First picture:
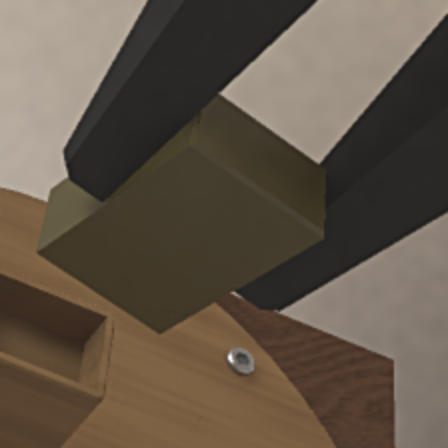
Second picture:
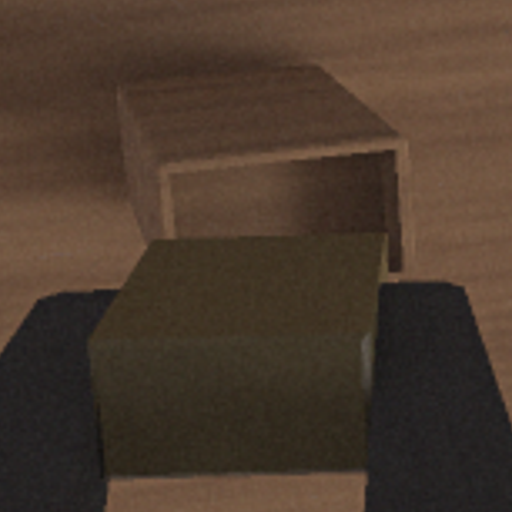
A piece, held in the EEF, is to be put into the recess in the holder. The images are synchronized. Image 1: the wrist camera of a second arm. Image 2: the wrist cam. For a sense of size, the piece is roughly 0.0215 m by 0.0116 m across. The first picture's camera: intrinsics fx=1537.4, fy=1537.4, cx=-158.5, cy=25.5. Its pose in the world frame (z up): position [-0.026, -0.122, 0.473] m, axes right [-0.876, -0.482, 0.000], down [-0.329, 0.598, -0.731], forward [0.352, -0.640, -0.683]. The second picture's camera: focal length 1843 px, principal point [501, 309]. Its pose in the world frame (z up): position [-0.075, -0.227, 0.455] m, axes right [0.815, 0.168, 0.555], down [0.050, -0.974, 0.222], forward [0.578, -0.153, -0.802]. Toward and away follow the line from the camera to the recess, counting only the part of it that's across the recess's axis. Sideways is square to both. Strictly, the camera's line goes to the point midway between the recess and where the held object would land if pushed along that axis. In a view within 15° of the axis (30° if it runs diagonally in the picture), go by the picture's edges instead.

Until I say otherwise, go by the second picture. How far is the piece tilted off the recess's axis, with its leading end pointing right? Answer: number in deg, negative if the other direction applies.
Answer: 14.7
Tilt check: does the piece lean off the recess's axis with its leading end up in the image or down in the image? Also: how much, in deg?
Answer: 0.5° up
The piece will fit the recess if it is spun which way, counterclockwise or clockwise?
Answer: counterclockwise
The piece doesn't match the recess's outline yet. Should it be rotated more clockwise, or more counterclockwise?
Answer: It should be rotated more counterclockwise.
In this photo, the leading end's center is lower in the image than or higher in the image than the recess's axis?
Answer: Lower
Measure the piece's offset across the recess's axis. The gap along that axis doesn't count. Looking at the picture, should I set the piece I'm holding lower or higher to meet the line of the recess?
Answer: higher
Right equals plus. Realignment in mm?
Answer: 4.0 mm
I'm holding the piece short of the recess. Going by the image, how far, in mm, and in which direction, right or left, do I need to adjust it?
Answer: 4.0 mm, right
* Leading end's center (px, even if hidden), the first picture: [101, 263]
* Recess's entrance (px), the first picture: [29, 323]
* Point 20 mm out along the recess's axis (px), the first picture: [86, 247]
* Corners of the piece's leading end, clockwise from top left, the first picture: [50, 196], [163, 272], [154, 331], [37, 253]
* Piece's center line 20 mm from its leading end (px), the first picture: [201, 197]
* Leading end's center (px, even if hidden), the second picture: [273, 294]
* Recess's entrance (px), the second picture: [289, 223]
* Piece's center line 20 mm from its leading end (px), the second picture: [249, 362]
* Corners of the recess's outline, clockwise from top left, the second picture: [168, 173], [395, 149], [404, 271], [182, 298]
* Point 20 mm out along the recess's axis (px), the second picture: [325, 274]
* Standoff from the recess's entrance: 14.9 mm
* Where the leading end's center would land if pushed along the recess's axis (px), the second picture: [250, 255]
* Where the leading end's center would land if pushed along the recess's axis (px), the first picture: [58, 318]
